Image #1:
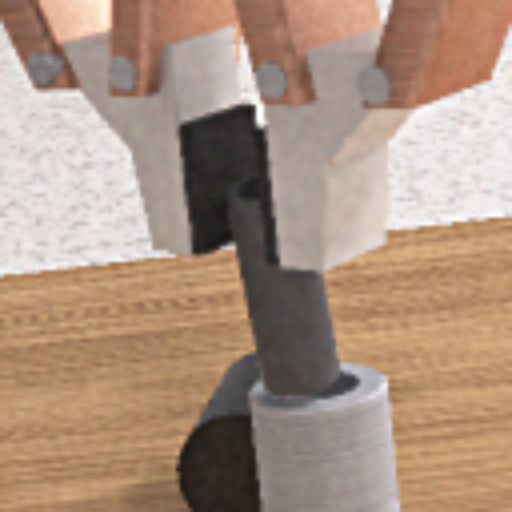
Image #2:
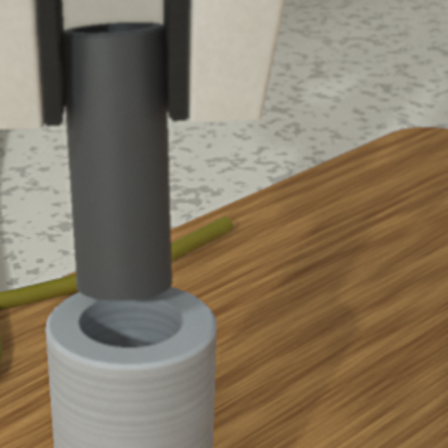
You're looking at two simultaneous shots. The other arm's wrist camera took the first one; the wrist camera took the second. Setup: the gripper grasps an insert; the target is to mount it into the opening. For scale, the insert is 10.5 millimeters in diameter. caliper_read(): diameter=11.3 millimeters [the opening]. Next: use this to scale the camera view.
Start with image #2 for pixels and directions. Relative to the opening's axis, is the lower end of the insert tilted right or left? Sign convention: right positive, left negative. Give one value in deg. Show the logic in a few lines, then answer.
Lower end at [124, 284]
20 mm back along its center line: [115, 98]
If it were straight, that would be at [120, 106]
The difference has a component of 4.3 px left
At about 9.97 px/mm, that's 4.3 / 9.97 = 0.4 mm
Its rear end leans asin(0.4 / 20) = 1° that way, so its lower end points right
Answer: 1
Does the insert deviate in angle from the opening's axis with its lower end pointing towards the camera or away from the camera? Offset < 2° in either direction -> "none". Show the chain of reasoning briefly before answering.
Lower end at [124, 284]
20 mm back along its center line: [115, 98]
If it were straight, that would be at [120, 106]
The difference has a component of 9.4 px away from the camera
At about 3.23 px/mm, that's 9.4 / 3.23 = 2.9 mm
Its rear end leans asin(2.9 / 20) = 8° that way, so its lower end points towards the camera
Answer: Towards
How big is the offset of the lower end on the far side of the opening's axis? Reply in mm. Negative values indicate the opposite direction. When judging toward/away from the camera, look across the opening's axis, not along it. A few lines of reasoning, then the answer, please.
Image #2: lower end at [124, 284], opening at [130, 320]
Image #1: lower end at [301, 377], opening at [317, 385]
Let g be the gap along the axis, d the offset away from image #2's camera, and s the offset to the right in image #2
s ≈ -0.6 mm
In image #2 it looks 4.0 mm out along the axis: 0.86 g + 0.5 d = 4.0
In image #1 it looks 1.3 mm out along the axis: 0.94 g - 0.25 d + 0.21 s = 1.3
Solving: g = 2.5 mm, d = 3.7 mm
Answer: 3.7
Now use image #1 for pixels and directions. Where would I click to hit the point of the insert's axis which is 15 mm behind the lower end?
[281, 272]
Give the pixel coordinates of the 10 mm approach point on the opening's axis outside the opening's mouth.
[310, 312]
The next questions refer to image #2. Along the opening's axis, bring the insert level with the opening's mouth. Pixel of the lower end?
[124, 303]
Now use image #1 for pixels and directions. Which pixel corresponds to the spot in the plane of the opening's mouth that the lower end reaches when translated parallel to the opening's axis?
[303, 395]
